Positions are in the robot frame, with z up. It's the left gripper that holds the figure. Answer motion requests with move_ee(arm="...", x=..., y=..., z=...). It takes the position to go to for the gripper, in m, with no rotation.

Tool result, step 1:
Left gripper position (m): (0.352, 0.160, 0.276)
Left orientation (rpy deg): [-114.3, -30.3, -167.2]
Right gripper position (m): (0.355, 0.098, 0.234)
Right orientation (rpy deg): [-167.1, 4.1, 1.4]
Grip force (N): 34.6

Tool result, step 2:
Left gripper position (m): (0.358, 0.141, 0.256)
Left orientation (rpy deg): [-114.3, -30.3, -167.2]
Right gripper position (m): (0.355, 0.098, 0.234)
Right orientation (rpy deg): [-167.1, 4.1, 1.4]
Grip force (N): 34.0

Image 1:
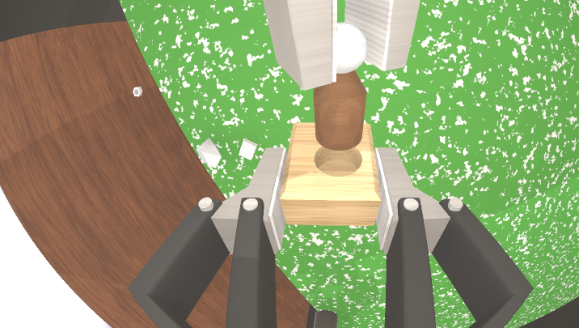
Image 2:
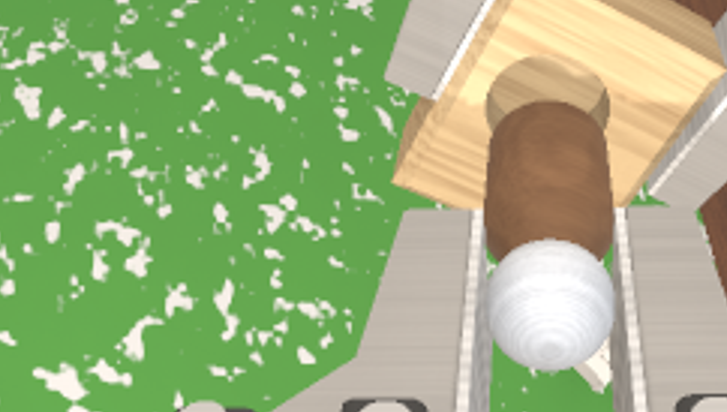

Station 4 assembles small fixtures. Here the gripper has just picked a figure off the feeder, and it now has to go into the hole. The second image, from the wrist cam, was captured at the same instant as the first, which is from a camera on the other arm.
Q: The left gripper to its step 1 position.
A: move_ee(arm="left", x=0.352, y=0.160, z=0.276)
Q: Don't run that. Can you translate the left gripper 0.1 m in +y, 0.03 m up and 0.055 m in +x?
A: move_ee(arm="left", x=0.413, y=0.241, z=0.286)
